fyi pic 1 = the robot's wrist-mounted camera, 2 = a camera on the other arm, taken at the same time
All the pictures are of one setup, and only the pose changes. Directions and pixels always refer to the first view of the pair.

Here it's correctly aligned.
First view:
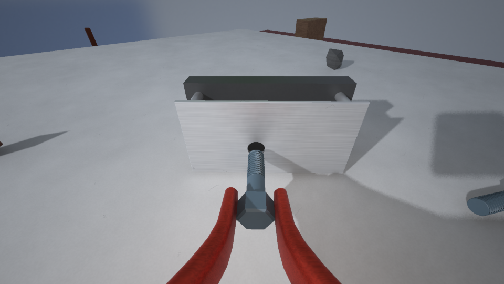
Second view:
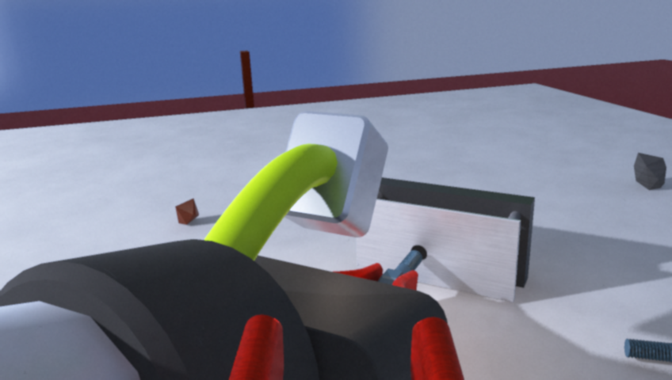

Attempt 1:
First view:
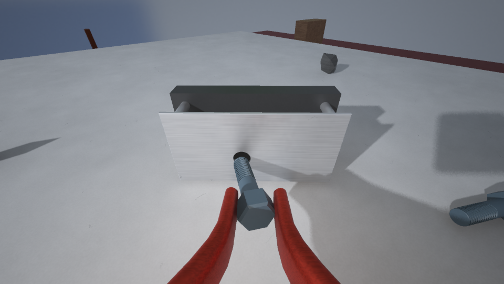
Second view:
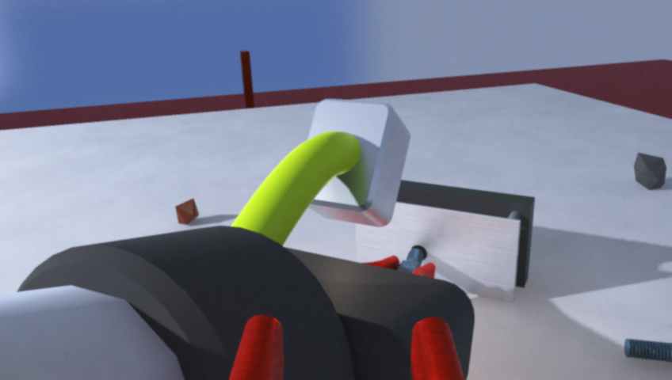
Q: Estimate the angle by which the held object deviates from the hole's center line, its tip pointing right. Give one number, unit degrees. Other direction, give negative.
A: -13
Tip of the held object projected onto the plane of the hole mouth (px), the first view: (241,158)
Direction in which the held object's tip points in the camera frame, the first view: [-0.22, -0.45, 0.87]

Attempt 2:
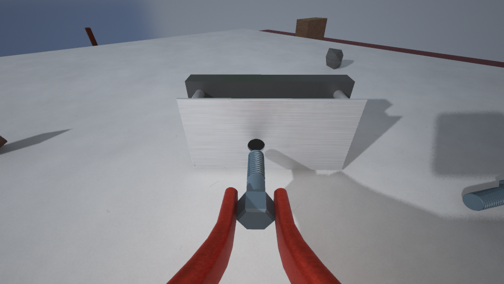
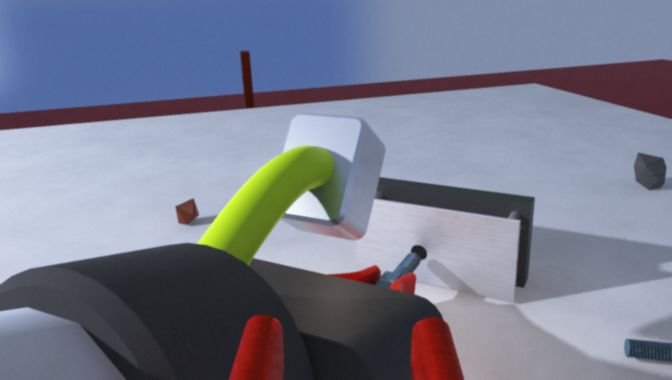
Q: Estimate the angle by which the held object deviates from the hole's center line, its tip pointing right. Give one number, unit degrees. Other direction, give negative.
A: 0
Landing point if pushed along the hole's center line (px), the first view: (256,145)
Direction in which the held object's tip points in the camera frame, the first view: [0.02, -0.60, 0.80]

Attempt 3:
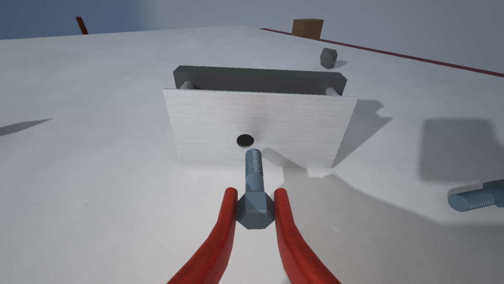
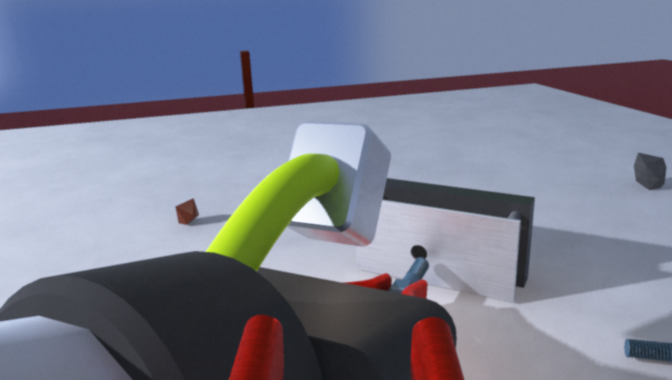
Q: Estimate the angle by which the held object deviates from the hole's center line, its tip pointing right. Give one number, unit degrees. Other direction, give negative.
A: -2
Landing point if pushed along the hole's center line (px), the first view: (253,145)
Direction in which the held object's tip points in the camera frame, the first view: [-0.02, -0.63, 0.78]

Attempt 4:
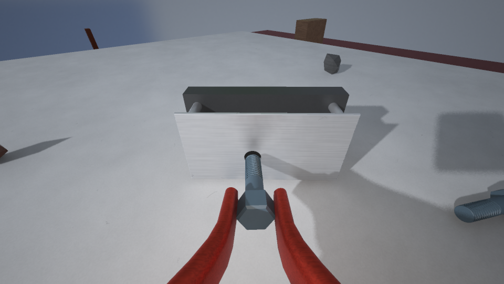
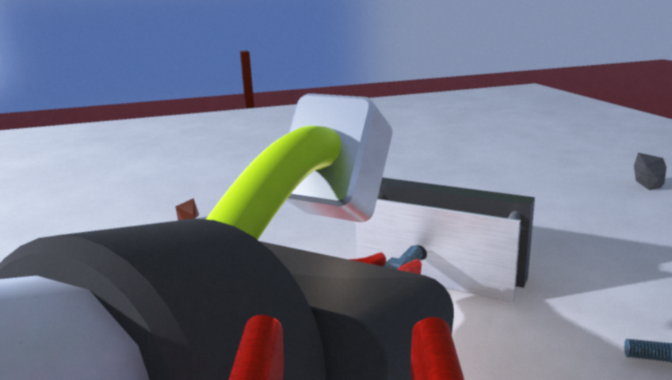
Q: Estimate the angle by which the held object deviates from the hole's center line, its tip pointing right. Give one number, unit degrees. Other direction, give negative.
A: -3
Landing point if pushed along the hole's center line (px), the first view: (253,153)
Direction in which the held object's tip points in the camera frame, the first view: [-0.03, -0.50, 0.87]
